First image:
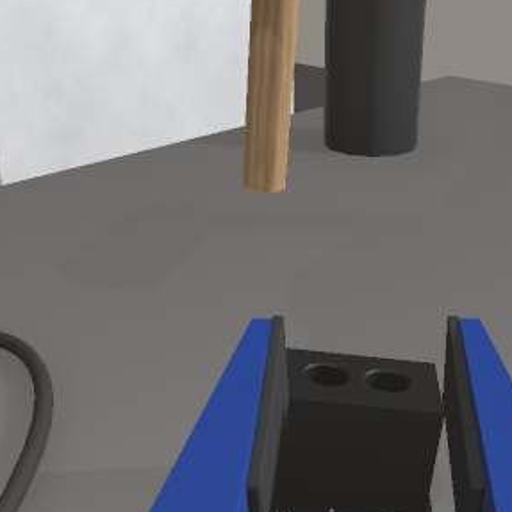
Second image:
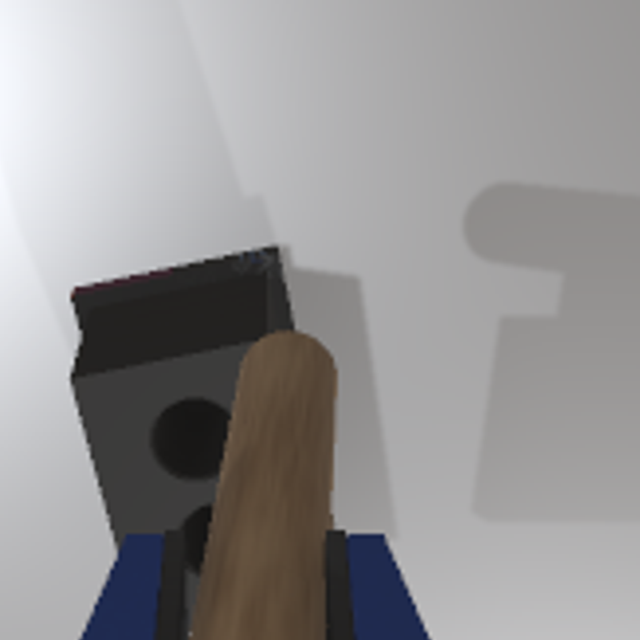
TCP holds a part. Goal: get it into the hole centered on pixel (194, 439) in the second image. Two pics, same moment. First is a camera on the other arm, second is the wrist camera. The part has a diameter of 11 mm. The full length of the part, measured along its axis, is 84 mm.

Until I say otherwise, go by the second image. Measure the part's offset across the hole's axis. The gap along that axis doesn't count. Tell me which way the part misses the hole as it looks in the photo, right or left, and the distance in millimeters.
Right, 12 millimeters
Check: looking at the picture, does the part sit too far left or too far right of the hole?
Too far right
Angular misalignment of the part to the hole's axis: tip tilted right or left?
Right
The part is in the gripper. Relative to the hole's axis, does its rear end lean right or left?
Left
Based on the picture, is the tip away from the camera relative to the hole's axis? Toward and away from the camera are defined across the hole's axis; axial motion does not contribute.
No
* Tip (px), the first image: (263, 184)
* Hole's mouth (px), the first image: (327, 374)
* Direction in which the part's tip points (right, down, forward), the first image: [-0.12, 0.84, 0.53]
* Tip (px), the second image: (288, 378)
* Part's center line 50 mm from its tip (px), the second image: (266, 571)
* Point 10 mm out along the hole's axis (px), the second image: (192, 466)
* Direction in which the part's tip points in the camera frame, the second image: [0.06, -0.49, 0.87]
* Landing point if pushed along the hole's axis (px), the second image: (283, 268)
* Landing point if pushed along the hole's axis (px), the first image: (251, 337)
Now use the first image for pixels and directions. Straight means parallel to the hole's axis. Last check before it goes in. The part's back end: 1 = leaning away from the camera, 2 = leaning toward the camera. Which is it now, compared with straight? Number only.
2
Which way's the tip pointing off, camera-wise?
Away from the camera.
